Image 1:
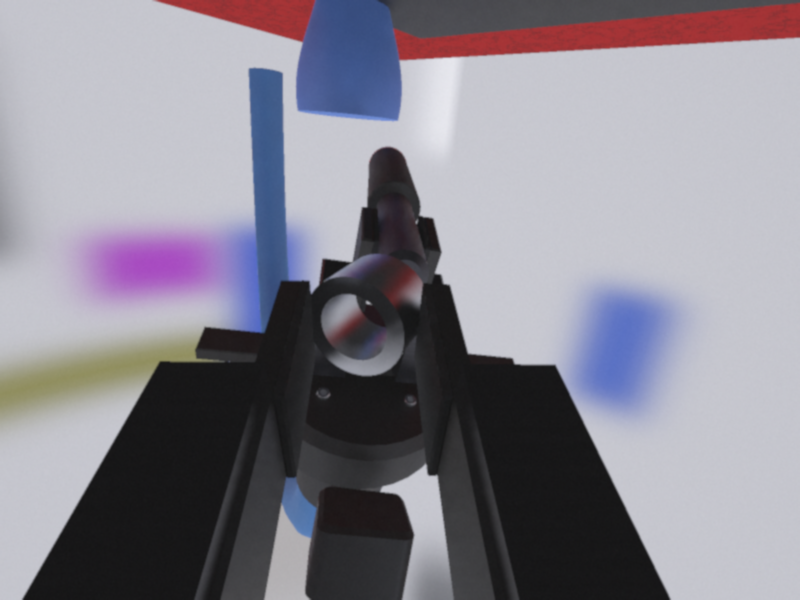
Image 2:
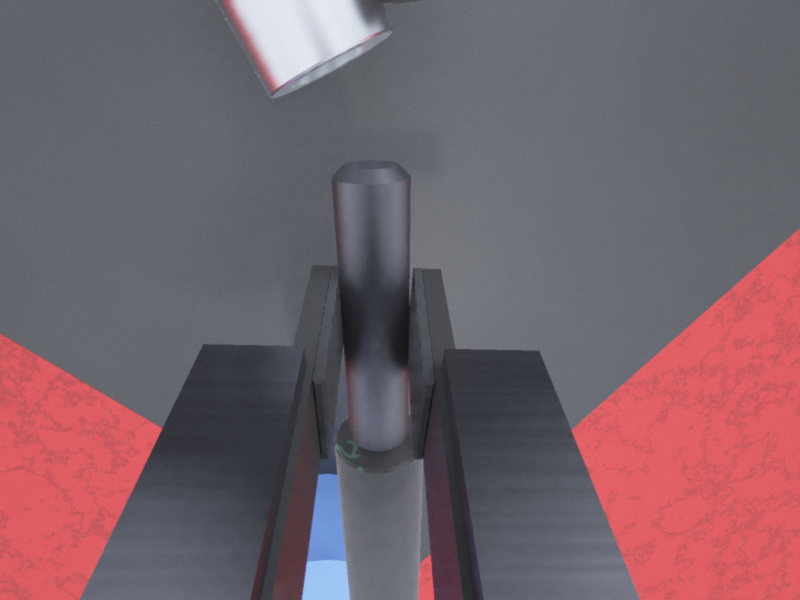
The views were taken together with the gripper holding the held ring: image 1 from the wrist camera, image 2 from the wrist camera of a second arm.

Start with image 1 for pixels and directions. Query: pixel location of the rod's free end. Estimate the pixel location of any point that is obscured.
[403, 277]

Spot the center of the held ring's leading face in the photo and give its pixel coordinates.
[383, 299]

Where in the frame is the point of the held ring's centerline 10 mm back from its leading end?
[364, 317]

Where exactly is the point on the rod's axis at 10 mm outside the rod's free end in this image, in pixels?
[406, 294]

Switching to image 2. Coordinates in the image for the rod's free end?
[370, 164]

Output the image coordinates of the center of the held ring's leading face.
[331, 66]

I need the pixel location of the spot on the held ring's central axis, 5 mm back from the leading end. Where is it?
[315, 31]

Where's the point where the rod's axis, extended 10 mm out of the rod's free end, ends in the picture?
[368, 99]

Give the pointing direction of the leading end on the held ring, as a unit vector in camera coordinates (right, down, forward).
[0.43, 0.79, 0.43]

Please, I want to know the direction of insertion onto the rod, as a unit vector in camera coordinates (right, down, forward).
[0.00, 0.89, 0.45]

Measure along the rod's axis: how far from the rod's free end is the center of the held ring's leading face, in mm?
14.8 mm

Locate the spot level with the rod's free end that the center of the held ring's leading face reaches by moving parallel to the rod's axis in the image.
[337, 164]

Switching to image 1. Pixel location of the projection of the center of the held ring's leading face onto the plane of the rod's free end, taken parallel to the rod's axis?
[382, 272]

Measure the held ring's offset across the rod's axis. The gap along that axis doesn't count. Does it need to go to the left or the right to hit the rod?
right

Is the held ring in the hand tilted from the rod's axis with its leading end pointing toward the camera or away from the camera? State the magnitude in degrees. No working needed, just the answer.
7° away

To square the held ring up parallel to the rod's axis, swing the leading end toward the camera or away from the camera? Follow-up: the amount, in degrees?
7° toward

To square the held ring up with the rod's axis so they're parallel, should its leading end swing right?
No

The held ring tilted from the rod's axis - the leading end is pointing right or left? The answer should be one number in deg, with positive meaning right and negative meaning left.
+25

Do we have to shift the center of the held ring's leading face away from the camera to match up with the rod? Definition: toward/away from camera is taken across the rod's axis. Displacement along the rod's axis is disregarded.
Yes
